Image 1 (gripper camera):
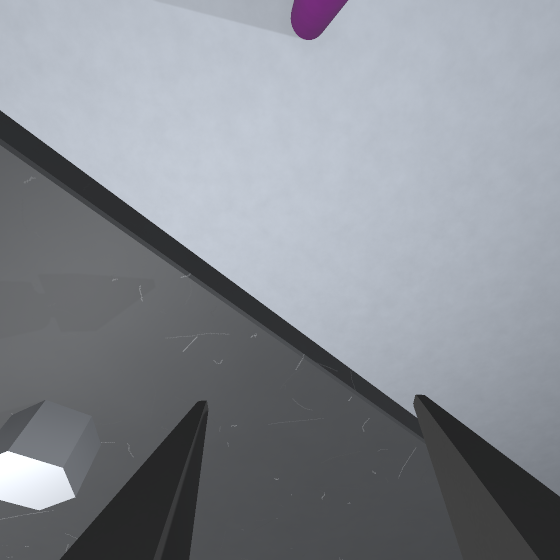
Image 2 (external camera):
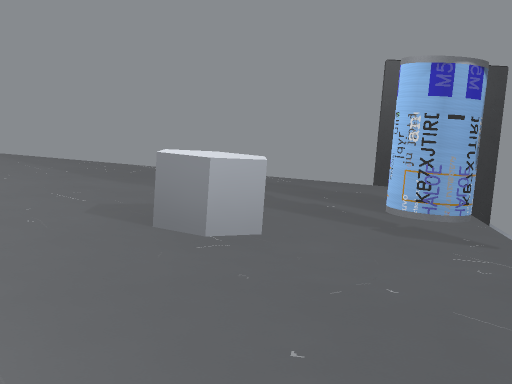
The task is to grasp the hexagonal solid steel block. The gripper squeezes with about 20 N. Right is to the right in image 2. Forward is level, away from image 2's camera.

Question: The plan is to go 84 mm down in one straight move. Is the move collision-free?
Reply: Yes.
